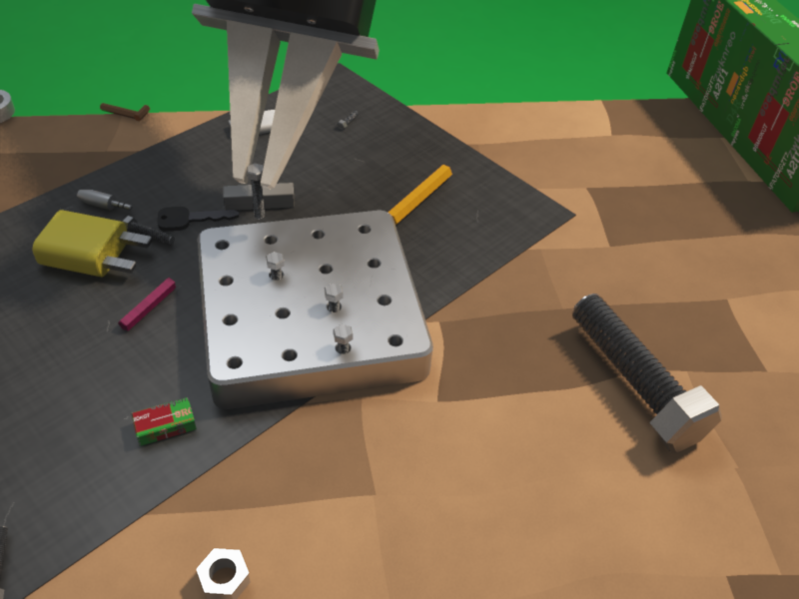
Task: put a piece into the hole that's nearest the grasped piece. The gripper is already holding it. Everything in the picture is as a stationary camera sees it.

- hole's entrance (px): (270,239)
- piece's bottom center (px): (259,215)
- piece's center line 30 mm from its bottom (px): (255,173)
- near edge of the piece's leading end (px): (259,219)
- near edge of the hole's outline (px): (271,243)
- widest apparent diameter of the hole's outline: 13 px
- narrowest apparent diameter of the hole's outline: 9 px
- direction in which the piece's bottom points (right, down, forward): [-0.06, 0.69, 0.72]
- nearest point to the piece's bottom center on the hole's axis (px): (268,221)
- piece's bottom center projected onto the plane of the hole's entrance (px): (261,233)

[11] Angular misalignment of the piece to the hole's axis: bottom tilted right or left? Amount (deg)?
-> left, 1°

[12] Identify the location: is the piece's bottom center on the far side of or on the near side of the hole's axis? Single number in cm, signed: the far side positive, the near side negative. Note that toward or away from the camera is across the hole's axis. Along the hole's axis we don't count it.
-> +0.6

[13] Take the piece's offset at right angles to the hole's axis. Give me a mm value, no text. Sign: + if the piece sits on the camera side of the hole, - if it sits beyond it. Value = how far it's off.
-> -6

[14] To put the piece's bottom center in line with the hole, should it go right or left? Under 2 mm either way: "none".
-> right

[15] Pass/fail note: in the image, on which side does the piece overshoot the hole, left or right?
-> Left
